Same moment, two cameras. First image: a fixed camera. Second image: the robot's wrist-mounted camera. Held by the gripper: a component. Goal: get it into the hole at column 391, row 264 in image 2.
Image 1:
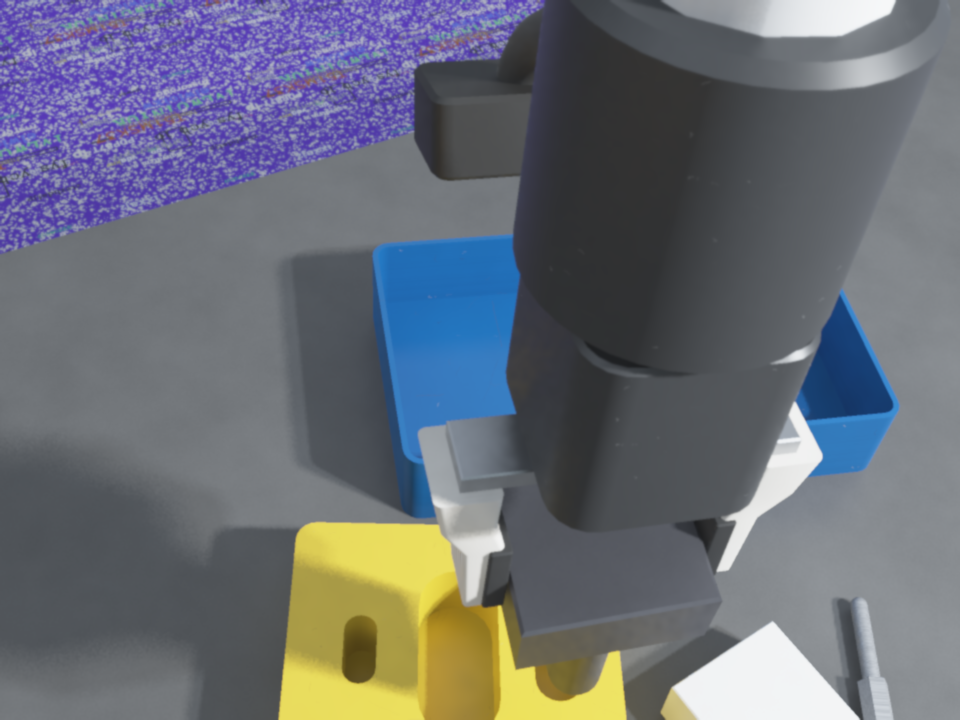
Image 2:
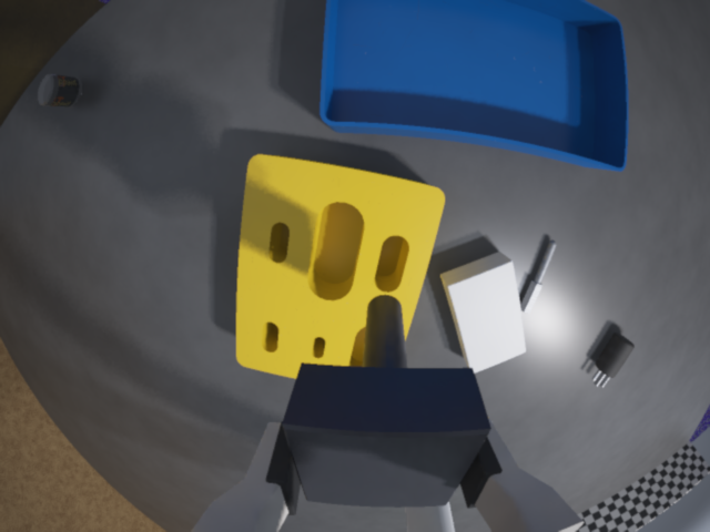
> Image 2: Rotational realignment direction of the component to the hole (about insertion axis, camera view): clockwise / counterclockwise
clockwise
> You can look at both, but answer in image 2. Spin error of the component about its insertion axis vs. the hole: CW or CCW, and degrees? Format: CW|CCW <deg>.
CCW 11
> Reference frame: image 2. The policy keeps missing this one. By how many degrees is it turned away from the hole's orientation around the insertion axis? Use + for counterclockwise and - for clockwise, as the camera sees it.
11°
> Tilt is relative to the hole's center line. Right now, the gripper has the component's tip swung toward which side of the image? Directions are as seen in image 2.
Right
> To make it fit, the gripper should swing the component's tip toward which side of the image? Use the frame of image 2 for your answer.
Left
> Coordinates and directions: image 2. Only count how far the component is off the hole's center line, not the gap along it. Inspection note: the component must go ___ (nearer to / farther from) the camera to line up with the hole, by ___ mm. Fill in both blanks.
Nearer to, 16 mm
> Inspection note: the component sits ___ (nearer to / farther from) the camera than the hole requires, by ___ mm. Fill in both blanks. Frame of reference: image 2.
Farther from, 16 mm
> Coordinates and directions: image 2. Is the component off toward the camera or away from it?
away
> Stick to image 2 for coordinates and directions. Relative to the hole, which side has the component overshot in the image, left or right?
Left
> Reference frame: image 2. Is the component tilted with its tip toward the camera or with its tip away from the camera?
It's tilted 5° with its tip toward the camera.
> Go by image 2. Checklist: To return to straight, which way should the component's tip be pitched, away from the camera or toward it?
The tip should be pitched 5° away from the camera.
